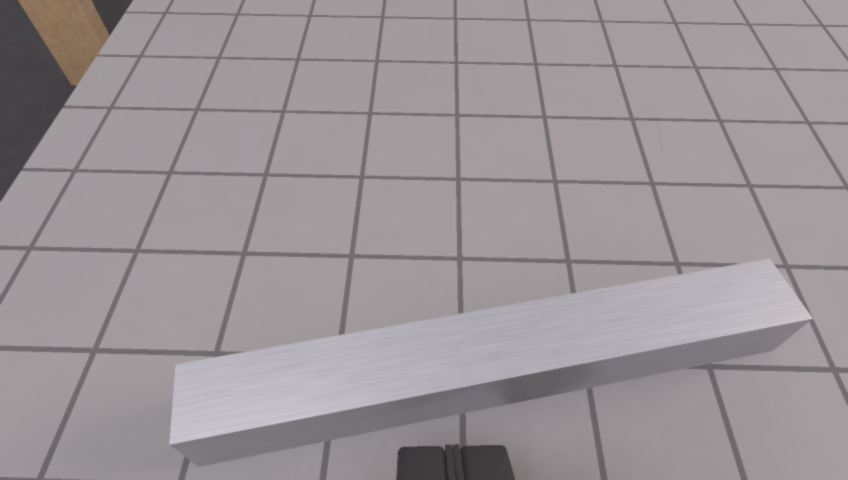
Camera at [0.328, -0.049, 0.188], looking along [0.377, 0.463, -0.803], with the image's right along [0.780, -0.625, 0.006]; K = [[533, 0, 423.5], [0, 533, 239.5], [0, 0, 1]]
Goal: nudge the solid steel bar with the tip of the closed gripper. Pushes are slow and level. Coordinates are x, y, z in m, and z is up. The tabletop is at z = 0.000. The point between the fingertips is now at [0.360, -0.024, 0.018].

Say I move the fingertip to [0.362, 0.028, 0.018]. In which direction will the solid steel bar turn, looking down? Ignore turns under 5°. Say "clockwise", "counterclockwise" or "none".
clockwise

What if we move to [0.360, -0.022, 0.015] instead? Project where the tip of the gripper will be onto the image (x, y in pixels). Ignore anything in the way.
[446, 470]
